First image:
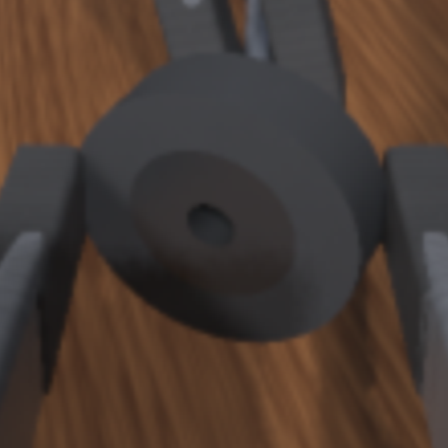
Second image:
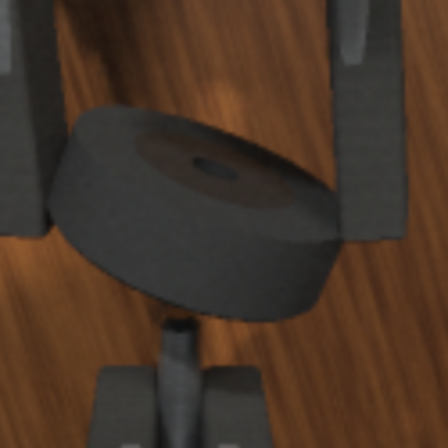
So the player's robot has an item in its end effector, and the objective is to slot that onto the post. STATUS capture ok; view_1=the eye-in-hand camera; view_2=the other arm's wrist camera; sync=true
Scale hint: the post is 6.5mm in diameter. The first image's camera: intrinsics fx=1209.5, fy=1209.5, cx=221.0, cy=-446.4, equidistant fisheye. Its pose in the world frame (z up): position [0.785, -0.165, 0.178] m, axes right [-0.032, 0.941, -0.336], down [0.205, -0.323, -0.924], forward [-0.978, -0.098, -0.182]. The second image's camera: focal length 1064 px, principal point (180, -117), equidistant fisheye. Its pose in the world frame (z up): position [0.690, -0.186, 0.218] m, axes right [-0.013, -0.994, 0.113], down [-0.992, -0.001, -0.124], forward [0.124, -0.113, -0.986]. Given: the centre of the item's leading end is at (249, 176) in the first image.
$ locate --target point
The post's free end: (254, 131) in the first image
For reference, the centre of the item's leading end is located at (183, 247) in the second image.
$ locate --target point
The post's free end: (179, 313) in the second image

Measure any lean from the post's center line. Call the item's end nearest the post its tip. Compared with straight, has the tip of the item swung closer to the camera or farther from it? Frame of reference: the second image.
farther

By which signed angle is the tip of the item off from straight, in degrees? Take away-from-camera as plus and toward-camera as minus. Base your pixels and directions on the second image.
+5°

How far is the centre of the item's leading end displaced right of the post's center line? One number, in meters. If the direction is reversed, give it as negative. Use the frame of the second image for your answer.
0.001

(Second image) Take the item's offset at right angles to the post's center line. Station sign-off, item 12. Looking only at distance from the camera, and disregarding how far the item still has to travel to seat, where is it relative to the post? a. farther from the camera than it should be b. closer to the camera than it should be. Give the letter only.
a

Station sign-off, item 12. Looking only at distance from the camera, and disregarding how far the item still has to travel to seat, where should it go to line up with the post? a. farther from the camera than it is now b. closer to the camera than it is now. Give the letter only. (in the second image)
b

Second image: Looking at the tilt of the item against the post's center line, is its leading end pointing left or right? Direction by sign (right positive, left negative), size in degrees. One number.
-20

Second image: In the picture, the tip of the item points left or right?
left
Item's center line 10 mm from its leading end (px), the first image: (218, 216)
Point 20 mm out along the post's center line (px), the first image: (247, 214)
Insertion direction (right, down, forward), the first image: [0.07, -0.10, 0.99]
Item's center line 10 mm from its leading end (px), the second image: (209, 184)
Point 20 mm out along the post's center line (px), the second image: (179, 177)
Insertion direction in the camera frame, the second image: [0.00, 1.00, -0.01]
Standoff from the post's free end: 0.009 m
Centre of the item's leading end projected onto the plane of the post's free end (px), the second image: (183, 310)
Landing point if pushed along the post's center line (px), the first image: (252, 139)

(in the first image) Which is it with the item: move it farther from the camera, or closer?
Move it closer to the camera, 1 mm.

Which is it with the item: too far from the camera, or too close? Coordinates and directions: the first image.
Too far from the camera, 1 mm.

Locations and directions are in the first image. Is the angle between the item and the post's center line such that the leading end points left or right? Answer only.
Right

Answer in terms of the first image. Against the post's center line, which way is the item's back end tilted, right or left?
Left
